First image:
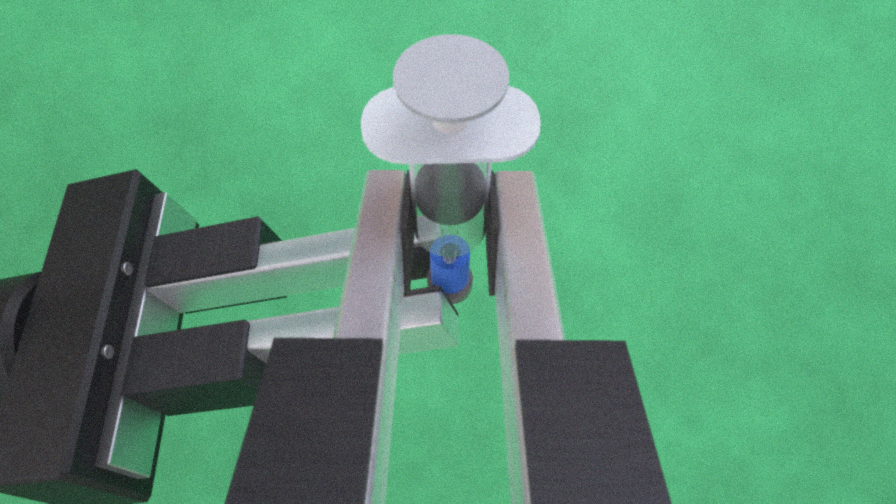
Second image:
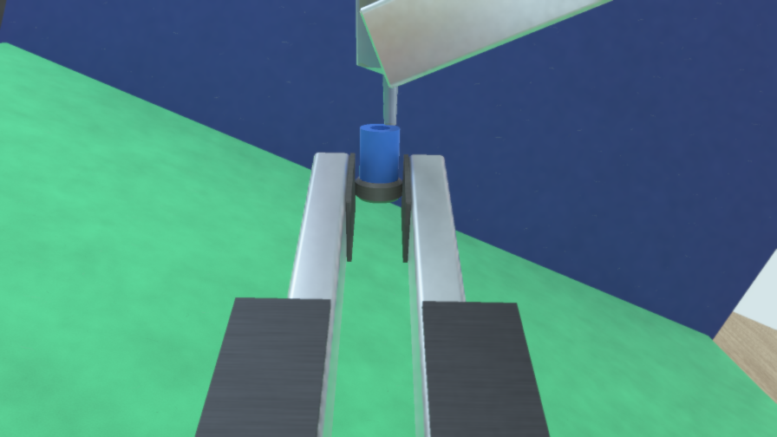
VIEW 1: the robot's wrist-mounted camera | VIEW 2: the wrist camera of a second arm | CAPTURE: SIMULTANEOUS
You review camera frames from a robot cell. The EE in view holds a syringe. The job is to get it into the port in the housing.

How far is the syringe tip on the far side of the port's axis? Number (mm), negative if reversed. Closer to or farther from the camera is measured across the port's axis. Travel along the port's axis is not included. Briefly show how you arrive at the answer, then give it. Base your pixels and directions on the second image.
The second image: leading end at [390, 124], port at [380, 127]
The first image: leading end at [449, 258], port at [450, 251]
Let g be the gap along the axis, d the offset away from the second image's camera, and s the offset to the right in the second image
s ≈ 3.3 mm
In the second image it looks 1.2 mm out along the axis: 0.98 g + 0.2 d = 1.2
In the first image it looks -0.1 mm across the axis (right is positive): 1.0 d + 0.03 s = -0.1
Solving: g = 1.3 mm, d = -0.2 mm
Answer: -0.2
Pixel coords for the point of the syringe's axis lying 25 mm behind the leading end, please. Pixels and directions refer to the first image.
[449, 215]
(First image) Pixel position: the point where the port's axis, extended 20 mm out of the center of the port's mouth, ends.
[450, 218]
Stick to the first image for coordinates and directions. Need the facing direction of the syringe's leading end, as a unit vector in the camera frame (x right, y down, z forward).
[0.01, 0.52, 0.86]
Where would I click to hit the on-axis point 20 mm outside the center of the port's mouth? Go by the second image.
[381, 65]
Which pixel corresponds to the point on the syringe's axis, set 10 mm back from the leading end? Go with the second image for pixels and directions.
[390, 93]
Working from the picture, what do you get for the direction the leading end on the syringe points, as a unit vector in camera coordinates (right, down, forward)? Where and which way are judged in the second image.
[0.00, 0.94, 0.35]
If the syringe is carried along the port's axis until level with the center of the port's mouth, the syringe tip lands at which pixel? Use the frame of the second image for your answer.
[389, 128]
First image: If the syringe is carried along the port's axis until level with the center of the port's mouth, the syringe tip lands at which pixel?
[449, 260]
